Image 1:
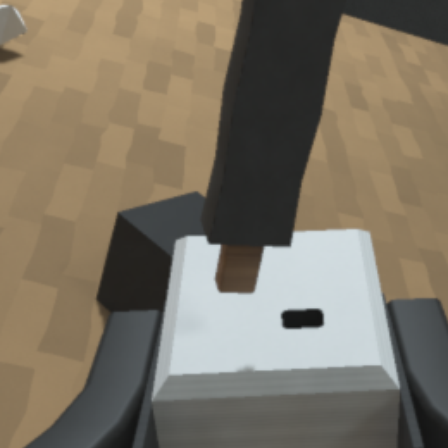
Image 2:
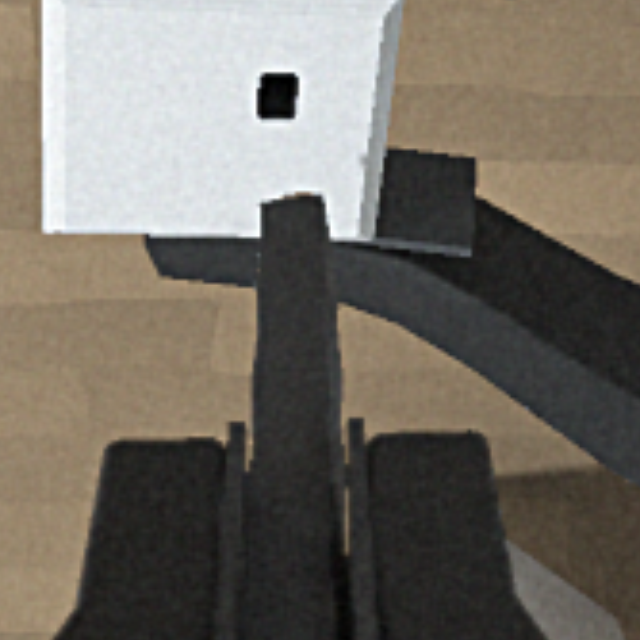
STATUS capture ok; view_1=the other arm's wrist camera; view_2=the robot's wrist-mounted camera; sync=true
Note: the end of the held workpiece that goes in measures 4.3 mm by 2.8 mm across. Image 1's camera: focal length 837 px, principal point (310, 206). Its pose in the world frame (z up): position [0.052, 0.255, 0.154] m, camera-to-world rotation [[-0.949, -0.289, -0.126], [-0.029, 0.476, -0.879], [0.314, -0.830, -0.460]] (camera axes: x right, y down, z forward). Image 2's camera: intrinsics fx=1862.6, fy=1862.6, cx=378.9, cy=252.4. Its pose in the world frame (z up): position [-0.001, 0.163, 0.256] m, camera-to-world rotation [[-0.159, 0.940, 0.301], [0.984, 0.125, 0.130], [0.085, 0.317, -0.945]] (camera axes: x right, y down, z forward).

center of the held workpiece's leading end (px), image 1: (234, 286)
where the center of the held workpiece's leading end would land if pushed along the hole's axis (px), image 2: (294, 168)
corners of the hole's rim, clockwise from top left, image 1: (281, 310), (322, 308), (324, 327), (282, 329)
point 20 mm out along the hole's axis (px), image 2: (291, 236)
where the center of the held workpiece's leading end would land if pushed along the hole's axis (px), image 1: (238, 333)

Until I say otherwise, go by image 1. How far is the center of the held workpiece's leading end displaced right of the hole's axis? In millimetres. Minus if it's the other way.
-7.6

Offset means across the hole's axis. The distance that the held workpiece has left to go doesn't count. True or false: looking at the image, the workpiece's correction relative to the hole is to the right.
True

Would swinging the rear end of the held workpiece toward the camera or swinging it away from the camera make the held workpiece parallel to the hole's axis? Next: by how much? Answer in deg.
4 degrees toward

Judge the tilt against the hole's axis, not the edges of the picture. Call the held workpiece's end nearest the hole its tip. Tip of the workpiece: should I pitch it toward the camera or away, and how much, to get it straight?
Away, 4°
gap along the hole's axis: 6.9 mm
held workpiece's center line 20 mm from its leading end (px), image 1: (267, 123)
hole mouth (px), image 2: (277, 96)

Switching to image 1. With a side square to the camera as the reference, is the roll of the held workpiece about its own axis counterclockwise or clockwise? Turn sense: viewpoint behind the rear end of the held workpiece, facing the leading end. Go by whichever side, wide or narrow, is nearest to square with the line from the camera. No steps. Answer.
counterclockwise

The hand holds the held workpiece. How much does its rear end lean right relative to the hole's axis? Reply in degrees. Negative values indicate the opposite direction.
13

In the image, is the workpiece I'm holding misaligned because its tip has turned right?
No

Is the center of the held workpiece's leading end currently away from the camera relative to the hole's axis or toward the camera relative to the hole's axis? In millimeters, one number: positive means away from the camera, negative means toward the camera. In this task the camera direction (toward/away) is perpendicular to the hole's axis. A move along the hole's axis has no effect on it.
-1.9

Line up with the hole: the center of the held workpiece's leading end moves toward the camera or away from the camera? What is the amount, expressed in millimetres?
1.9 mm away
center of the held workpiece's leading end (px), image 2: (299, 213)

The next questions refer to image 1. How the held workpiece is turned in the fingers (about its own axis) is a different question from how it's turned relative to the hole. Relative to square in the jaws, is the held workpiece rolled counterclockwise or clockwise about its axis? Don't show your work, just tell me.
counterclockwise
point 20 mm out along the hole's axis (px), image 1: (298, 173)
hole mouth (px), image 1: (302, 318)

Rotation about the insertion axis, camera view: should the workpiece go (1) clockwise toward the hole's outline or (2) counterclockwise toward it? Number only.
1

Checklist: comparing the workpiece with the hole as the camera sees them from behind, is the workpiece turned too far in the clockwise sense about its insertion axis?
No
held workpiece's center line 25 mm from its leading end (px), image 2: (299, 345)

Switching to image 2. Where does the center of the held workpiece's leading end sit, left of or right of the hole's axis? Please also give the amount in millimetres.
0.8 mm right

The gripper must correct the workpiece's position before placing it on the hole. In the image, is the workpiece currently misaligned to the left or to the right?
To the right
